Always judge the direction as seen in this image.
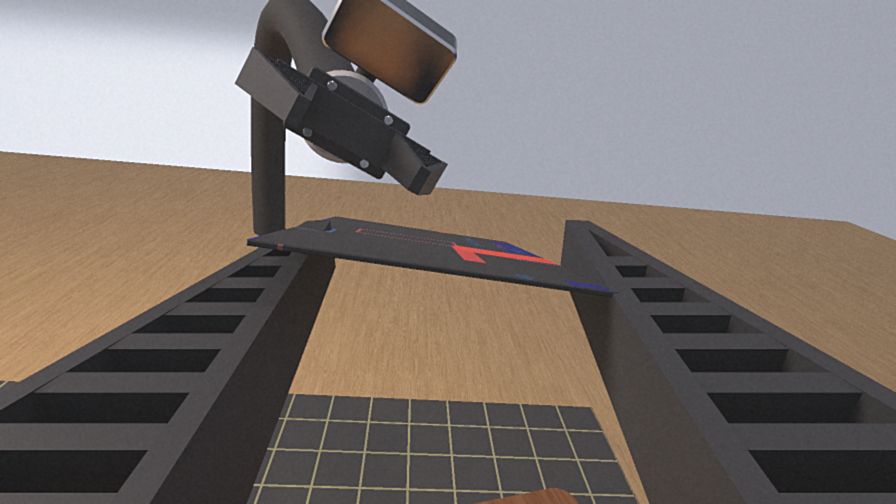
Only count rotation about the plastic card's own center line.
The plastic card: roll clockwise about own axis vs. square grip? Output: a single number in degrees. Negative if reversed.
9
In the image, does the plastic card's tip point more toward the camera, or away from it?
Away
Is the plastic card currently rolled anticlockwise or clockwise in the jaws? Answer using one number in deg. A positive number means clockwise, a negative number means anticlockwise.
9
